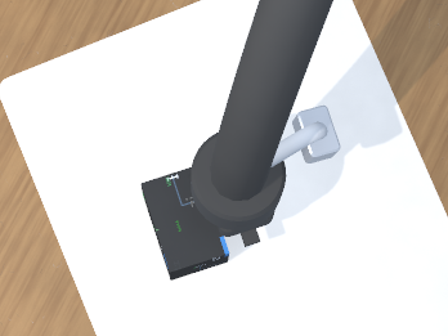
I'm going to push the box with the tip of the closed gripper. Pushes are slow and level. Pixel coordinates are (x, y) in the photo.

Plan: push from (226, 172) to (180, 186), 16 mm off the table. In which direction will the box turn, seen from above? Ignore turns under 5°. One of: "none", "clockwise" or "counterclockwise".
counterclockwise

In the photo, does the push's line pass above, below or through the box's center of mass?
Above it

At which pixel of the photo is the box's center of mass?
(185, 223)
